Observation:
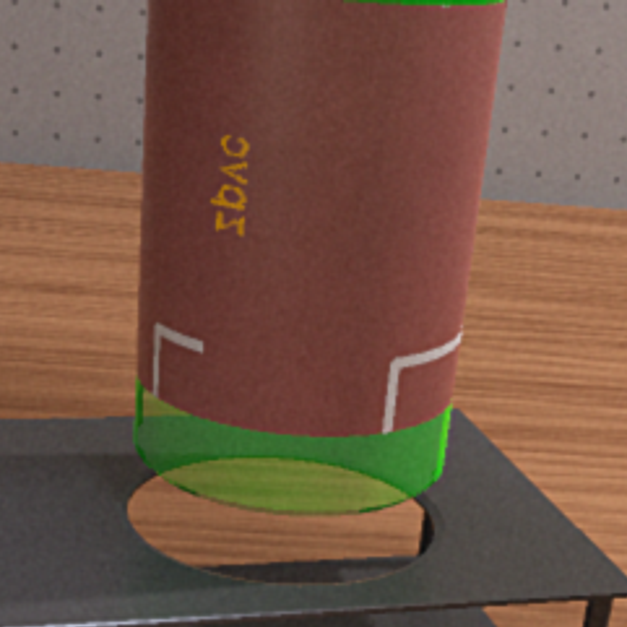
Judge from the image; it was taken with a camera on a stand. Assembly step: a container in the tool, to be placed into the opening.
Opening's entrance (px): (282, 510)
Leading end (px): (288, 456)
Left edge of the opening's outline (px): (128, 497)
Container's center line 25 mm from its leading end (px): (298, 336)
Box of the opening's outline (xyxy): [127, 451, 434, 581]
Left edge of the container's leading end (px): (145, 443)
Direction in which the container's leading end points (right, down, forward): [-0.08, 0.88, 0.48]
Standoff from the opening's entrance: 12.0 mm
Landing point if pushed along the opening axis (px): (284, 510)
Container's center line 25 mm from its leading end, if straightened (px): (298, 336)
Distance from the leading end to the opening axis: 0.5 mm
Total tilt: 0°
